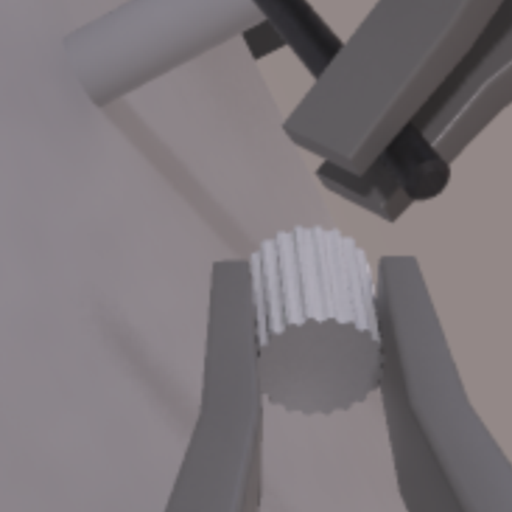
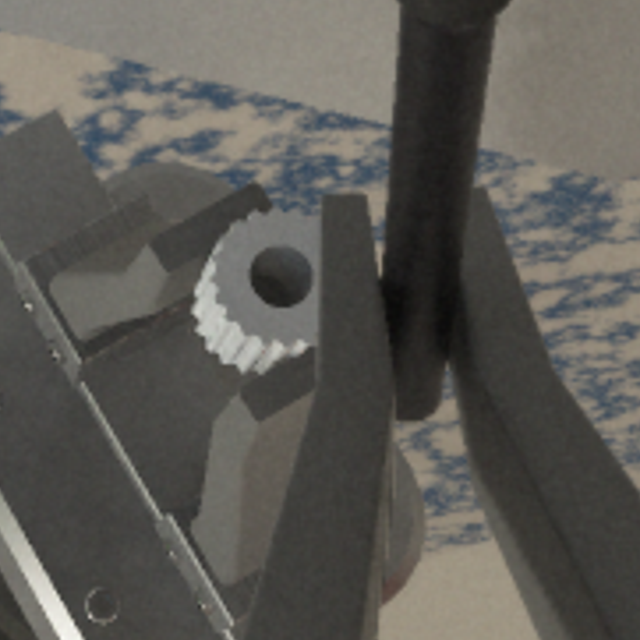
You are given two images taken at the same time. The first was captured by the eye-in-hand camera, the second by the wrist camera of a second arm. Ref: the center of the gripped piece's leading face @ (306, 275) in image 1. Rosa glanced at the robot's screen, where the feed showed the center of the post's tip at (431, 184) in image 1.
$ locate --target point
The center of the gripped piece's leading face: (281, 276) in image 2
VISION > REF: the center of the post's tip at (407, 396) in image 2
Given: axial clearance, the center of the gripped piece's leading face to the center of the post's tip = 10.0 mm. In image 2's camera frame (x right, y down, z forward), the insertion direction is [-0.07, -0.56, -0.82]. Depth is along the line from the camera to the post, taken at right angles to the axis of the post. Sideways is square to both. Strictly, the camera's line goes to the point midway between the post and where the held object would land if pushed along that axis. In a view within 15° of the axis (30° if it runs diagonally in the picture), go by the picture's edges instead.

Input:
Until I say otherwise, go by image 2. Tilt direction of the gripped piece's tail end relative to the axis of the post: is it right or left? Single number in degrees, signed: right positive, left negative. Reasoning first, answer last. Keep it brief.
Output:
Leading end at (281, 276)
10 mm back along its center line: (266, 298)
If it were straight, that would be at (282, 322)
The difference has a component of 17.6 px left
At about 9.55 px/mm, that's 17.6 / 9.55 = 1.8 mm
Its tail end leans asin(1.8 / 10) = 10° that way, so its leading end points right
=> -10
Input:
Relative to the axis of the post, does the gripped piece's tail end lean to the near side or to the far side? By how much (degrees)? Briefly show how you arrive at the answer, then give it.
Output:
Leading end at (281, 276)
10 mm back along its center line: (266, 298)
If it were straight, that would be at (282, 322)
The difference has a component of 21.4 px to the far side
At about 8.49 px/mm, that's 21.4 / 8.49 = 2.5 mm
Its tail end leans asin(2.5 / 10) = 14° that way, so its leading end points to the near side
=> 14 degrees to the far side
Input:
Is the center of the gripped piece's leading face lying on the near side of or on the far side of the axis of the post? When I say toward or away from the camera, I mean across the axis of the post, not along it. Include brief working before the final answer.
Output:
Image 2: leading end at (281, 276), post at (407, 396)
Image 1: leading end at (306, 275), post at (431, 184)
Let g be the gap along the axis, d the offset away from image 2's camera, and s the offset to the right in image 2
s ≈ -12.2 mm
In image 2 it looks -10.2 mm out along the axis: 0.43 g - 0.9 d - 0.08 s = -10.2
In image 1 it looks -0.9 mm out along the axis: 0.72 g + 0.02 d + 0.69 s = -0.9
Solving: g = 10.0 mm, d = 17.2 mm
=> Far side
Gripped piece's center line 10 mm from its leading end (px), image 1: (314, 334)
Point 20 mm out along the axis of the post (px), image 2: (397, 483)
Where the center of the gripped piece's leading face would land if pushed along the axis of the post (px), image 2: (280, 225)
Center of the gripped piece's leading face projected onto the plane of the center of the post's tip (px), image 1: (273, 224)
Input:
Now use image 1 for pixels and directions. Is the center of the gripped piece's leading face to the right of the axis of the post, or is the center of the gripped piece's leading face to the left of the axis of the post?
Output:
Left
